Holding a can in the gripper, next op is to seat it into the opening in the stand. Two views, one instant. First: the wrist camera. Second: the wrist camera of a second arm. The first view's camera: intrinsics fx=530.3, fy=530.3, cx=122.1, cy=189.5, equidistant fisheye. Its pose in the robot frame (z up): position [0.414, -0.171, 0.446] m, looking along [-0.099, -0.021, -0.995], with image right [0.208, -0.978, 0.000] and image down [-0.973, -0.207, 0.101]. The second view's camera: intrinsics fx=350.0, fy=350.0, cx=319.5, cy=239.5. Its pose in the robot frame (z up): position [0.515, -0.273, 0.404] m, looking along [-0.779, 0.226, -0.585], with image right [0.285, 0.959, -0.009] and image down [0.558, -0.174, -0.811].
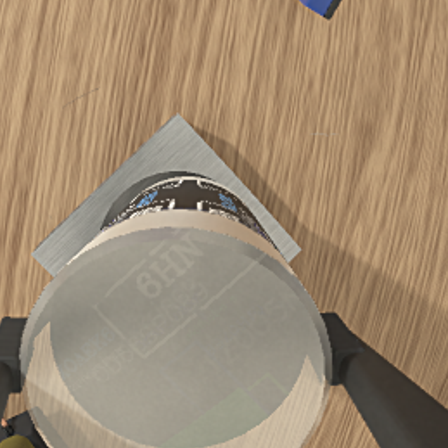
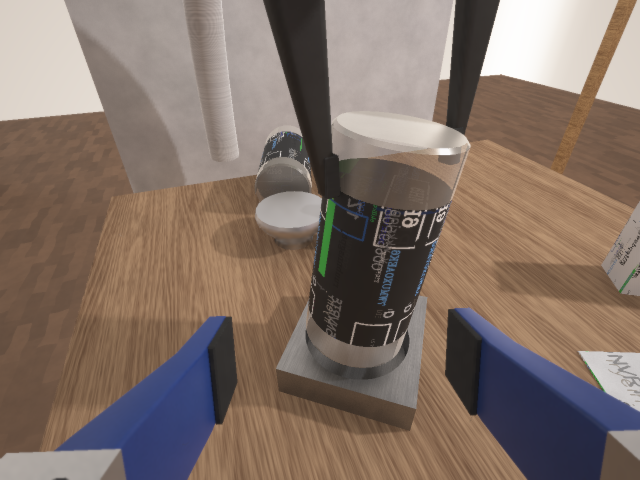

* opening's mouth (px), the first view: [176, 249]
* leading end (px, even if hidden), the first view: [187, 249]
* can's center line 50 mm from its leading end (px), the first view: [184, 279]
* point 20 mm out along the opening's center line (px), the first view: [181, 259]
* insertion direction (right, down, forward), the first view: [0.00, -0.10, 0.99]
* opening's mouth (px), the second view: [356, 332]
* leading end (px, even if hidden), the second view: [353, 329]
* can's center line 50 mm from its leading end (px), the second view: [367, 269]
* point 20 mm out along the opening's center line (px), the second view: [358, 312]
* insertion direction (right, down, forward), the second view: [0.01, 0.81, 0.58]
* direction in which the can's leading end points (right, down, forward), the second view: [-0.11, 0.84, 0.53]
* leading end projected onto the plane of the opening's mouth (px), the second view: [353, 337]
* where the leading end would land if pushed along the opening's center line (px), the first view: [185, 245]
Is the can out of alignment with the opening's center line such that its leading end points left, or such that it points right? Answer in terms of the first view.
right
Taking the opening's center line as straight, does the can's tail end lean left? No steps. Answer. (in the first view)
yes
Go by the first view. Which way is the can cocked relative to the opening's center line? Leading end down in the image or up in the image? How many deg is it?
0°
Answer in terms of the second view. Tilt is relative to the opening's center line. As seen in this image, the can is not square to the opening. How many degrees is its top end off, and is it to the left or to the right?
7 degrees, to the right
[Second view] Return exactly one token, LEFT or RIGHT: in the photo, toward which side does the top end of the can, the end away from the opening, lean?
RIGHT
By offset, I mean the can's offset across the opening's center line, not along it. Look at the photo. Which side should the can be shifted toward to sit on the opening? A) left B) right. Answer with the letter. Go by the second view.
B
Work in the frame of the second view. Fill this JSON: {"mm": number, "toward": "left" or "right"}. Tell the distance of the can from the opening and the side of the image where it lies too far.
{"mm": 2.4, "toward": "left"}
